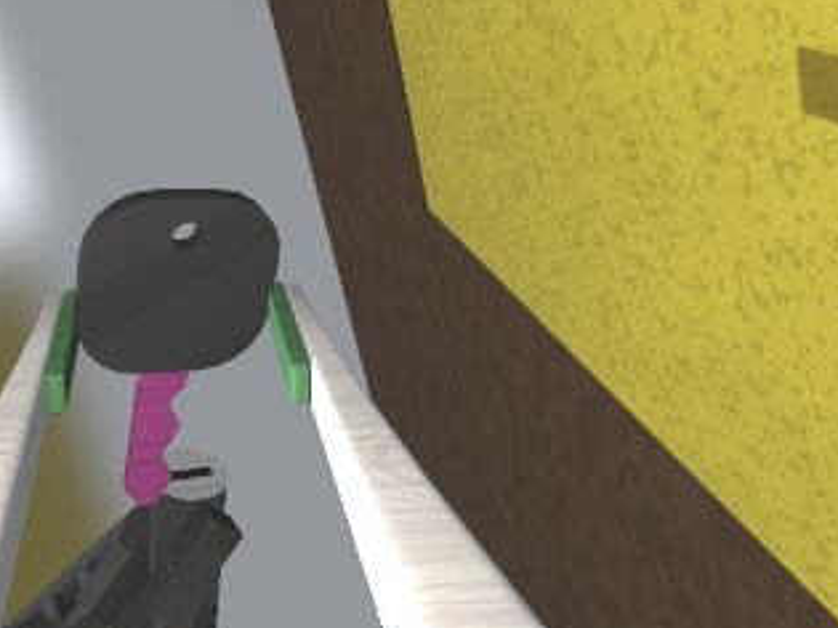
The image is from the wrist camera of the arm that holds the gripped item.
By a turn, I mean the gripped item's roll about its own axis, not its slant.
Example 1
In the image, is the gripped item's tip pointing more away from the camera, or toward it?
Away

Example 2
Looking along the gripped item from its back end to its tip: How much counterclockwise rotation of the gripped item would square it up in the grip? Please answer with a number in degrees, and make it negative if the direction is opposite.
-14

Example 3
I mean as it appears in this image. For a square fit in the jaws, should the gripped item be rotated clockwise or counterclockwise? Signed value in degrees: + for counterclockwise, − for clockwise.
-14

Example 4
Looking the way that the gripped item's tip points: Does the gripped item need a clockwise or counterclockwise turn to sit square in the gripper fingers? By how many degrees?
14° clockwise
